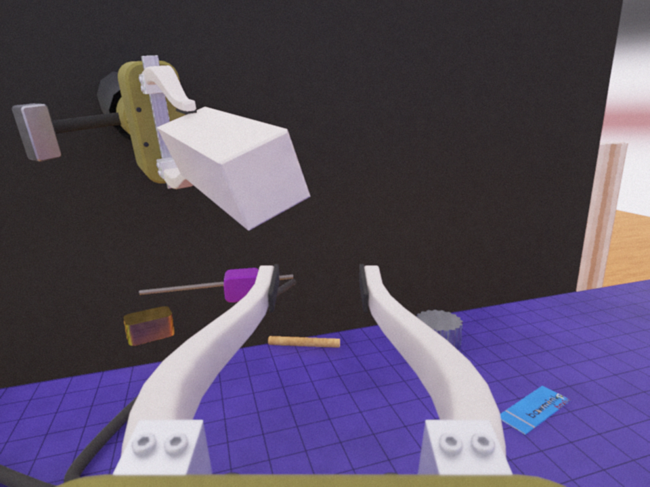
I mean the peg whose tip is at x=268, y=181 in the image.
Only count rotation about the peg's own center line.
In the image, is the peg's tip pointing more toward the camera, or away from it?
toward
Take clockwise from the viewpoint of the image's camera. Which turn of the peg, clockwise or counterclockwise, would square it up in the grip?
clockwise
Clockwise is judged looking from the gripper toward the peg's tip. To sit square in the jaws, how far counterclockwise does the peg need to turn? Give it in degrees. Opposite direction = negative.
16
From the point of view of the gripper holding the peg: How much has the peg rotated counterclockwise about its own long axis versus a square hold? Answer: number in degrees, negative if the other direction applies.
-16
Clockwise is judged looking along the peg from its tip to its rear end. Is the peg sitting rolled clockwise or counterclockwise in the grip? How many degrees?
16° counterclockwise
